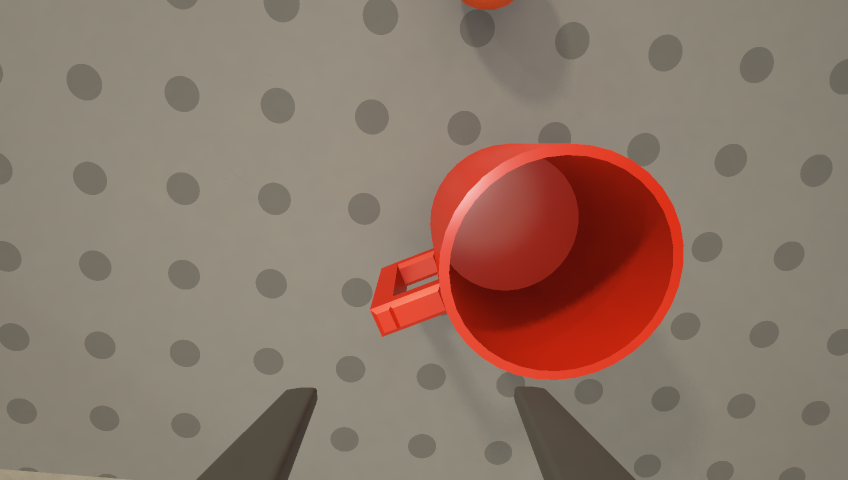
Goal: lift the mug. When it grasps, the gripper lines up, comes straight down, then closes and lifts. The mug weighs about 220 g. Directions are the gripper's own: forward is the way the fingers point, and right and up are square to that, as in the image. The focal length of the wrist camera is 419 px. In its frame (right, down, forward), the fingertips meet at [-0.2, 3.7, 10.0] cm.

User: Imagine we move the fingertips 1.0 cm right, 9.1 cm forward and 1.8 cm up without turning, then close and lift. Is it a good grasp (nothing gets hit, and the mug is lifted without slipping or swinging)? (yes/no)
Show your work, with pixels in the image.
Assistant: Open fingertips: [386, 237] and [493, 237]
Their height above the table: 4.2 cm
Way in: clear.
The fingers overlap it by 4.6 cm from their tips.
Width at the pads: 0.3 cm
Once gripped, the pads press on it head-on.
Weight: about 220 g
Center of mass: [511, 241], 3.4 cm horizontally from the middle of where it's gripped
The pads can hold that.
Answer: yes

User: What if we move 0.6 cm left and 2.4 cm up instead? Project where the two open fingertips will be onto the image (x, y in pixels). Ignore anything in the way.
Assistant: [284, 297] and [492, 297]

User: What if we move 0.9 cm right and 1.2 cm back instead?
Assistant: [347, 427] and [569, 425]

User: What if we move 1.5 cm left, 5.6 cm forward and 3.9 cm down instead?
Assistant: [317, 400] and [438, 399]
